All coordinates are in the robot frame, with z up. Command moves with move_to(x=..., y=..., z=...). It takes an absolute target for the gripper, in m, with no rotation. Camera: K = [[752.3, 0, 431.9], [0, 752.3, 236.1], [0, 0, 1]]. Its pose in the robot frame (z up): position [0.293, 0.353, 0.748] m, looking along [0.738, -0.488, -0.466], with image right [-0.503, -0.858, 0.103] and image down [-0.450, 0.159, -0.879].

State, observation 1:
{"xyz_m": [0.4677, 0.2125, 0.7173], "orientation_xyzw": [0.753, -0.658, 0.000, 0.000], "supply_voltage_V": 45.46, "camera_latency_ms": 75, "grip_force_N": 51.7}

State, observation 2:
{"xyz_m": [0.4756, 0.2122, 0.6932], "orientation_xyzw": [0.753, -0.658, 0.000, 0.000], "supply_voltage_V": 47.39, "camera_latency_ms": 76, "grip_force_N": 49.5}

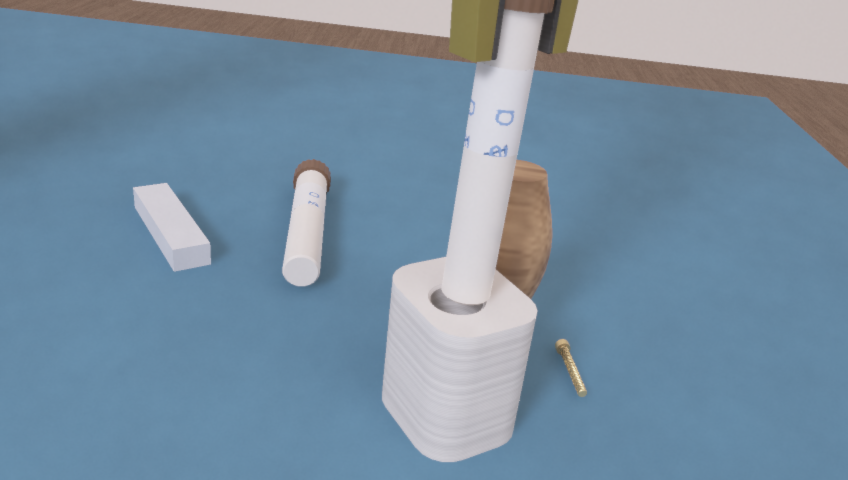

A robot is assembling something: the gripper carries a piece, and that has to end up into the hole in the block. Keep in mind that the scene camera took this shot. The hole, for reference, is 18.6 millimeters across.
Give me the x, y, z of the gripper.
[0.4756, 0.2122, 0.6932]
